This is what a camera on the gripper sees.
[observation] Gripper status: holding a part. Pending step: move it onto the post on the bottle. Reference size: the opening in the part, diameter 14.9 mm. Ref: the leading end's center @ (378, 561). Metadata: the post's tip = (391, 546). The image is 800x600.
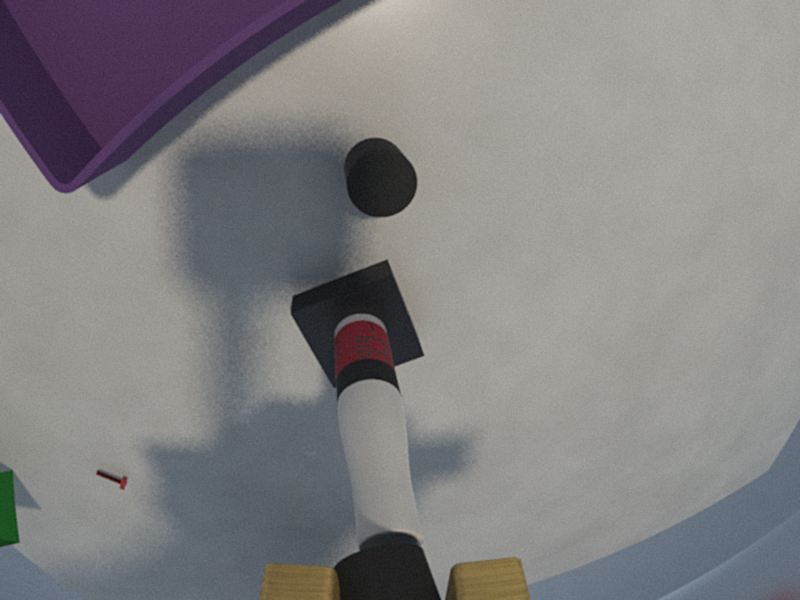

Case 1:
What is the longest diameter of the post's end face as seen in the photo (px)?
65 px
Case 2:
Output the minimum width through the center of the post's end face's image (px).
28 px
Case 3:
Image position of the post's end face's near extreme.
(389, 531)
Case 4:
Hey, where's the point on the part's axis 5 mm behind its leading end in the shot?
(384, 583)
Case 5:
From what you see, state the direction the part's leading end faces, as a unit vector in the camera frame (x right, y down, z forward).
[-0.27, -0.56, 0.78]
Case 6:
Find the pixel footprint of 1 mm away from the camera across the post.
2.1
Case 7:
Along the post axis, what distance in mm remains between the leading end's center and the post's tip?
3.5 mm
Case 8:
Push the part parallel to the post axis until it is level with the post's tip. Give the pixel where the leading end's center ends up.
(376, 547)
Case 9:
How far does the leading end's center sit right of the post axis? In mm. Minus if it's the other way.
-3.1
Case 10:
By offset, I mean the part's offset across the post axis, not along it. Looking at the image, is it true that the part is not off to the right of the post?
Yes
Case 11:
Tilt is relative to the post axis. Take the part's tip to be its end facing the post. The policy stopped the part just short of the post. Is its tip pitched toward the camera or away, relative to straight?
Its tip is pitched toward the camera.
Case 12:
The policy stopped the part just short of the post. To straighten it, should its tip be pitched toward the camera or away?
Its tip should be pitched away from the camera.
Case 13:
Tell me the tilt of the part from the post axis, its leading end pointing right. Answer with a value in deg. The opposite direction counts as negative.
-7
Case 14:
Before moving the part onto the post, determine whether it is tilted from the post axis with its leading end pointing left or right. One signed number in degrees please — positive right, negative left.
-7
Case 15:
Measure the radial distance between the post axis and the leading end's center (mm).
3.1 mm
